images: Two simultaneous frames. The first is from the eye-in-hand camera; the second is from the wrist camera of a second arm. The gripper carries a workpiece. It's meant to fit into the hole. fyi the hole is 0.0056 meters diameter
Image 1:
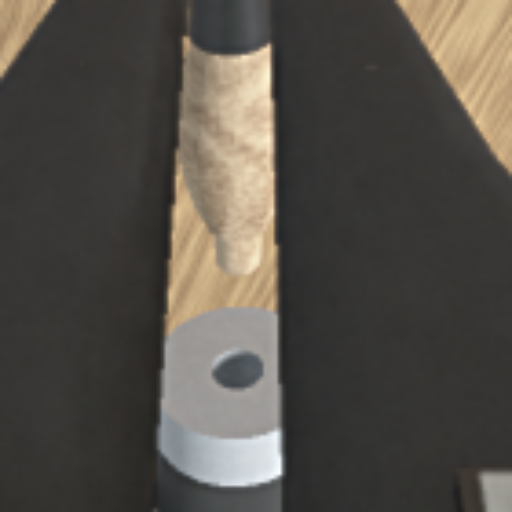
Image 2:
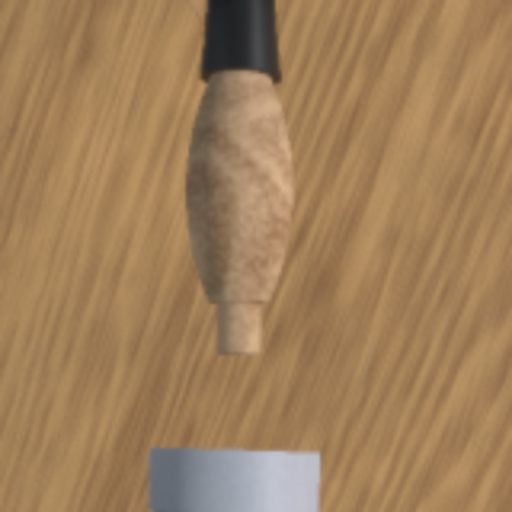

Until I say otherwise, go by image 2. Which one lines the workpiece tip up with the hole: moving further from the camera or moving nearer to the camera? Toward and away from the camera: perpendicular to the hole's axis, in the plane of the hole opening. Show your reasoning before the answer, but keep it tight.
Image 2: tip at (238,354), hole at (235,450)
Image 1: tip at (238,259), hole at (237,369)
Let g be the gap along the axis, d the offset away from image 2's camera, and s the offset to the right in image 2
s ≈ 0.0 mm
In image 2 it looks 10.9 mm out along the axis: 1.0 g - 0.01 d = 10.9
In image 1 it looks 11.1 mm out along the axis: 0.7 g + 0.72 d = 11.1
Solving: g = 10.9 mm, d = 4.8 mm
So: Nearer

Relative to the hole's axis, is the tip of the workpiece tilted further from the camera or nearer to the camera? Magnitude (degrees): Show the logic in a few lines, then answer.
Tip at (238,354)
30 mm back along its center line: (240,82)
If it were straight, that would be at (246,85)
The difference has a component of 3.1 px nearer to the camera
At about 2.63 px/mm, that's 3.1 / 2.63 = 1.2 mm
Its back end leans asin(1.2 / 30) = 2° that way, so its tip points further from the camera
So: Further, 2°

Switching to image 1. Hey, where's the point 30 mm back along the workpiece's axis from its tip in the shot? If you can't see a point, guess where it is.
(232,30)

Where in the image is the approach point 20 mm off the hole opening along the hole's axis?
(238,223)

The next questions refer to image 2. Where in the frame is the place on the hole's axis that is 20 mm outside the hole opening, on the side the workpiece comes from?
(241,266)

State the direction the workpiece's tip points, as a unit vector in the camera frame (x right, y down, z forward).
[-0.01, 1.00, 0.08]

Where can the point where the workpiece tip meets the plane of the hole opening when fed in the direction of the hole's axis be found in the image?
(235,450)

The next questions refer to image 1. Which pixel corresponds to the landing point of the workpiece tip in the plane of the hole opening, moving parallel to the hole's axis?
(237,335)
